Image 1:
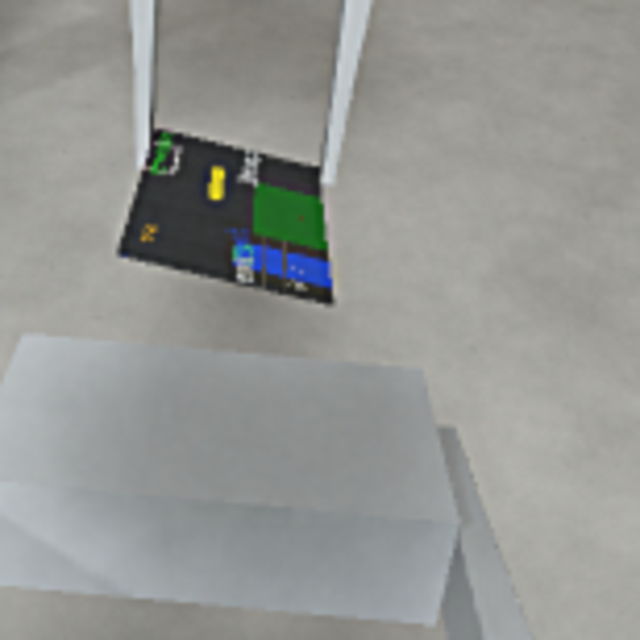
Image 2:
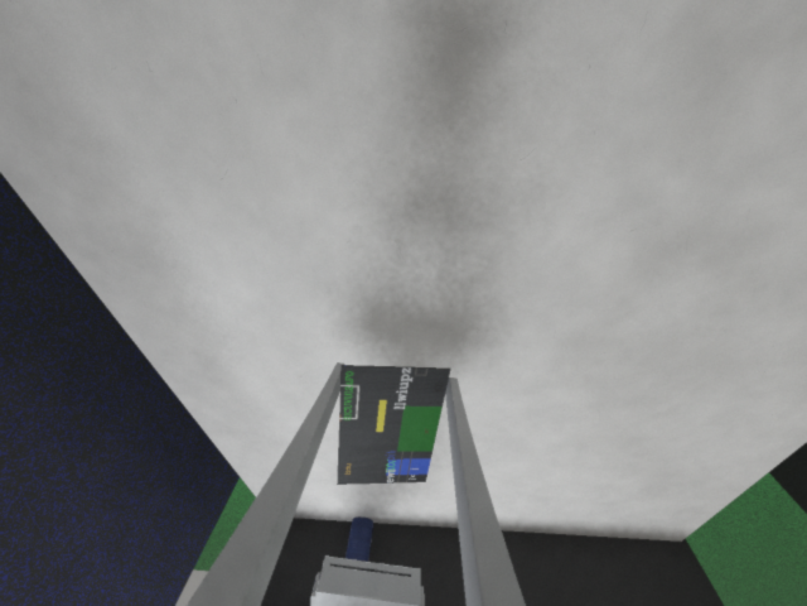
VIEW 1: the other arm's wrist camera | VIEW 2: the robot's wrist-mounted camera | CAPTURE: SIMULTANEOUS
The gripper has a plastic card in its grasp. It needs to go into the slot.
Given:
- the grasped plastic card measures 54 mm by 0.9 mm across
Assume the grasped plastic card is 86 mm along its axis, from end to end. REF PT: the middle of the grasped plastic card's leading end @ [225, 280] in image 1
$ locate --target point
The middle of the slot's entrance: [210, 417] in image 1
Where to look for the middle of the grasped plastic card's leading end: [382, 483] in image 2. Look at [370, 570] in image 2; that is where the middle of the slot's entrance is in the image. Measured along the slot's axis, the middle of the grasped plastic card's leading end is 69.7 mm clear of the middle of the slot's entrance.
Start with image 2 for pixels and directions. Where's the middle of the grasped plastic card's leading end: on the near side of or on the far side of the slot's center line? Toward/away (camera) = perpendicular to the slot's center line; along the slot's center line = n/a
far side

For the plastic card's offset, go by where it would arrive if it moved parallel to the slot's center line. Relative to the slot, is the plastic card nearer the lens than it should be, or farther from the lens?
Farther

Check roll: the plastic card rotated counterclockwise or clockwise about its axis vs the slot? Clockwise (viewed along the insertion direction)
counterclockwise

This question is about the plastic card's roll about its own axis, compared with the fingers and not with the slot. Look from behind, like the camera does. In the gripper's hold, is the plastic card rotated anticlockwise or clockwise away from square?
It's rotated anticlockwise by 10 degrees.
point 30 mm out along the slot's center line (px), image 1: [219, 324]
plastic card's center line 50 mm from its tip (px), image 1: [233, 194]
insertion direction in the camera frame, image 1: [-0.05, 0.44, -0.90]
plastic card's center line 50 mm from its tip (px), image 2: [390, 421]
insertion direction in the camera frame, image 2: [-0.12, 0.91, 0.40]
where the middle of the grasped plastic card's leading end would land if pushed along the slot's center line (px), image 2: [373, 548]
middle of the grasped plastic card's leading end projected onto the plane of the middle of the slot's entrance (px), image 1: [208, 474]
